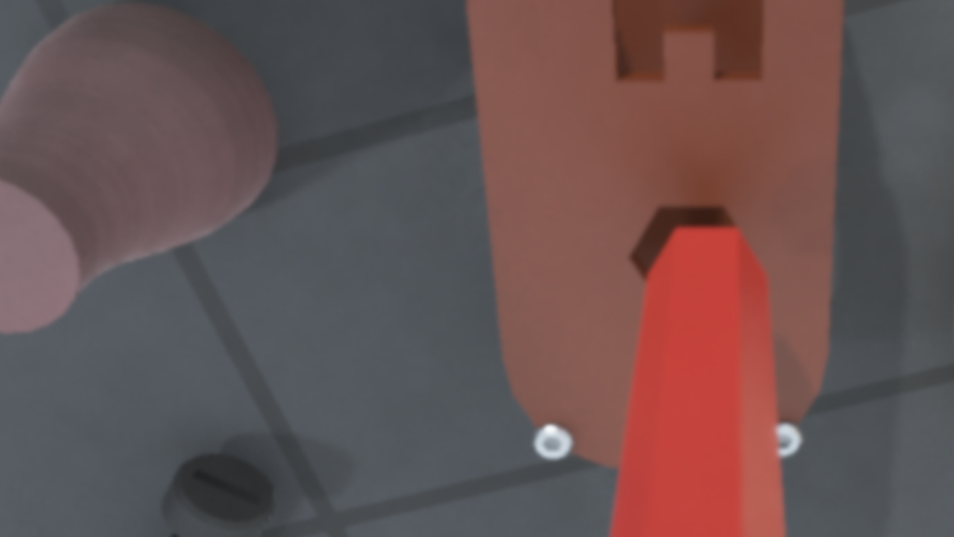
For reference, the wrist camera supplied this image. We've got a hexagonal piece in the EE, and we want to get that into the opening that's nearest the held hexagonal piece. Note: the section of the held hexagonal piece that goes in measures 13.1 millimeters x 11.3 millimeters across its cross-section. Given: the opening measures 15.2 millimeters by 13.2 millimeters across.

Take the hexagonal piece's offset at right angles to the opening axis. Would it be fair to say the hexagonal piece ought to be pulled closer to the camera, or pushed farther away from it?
pushed
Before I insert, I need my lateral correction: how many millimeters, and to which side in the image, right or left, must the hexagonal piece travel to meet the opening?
2 mm, left
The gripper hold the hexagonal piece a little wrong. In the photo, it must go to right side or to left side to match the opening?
Left side
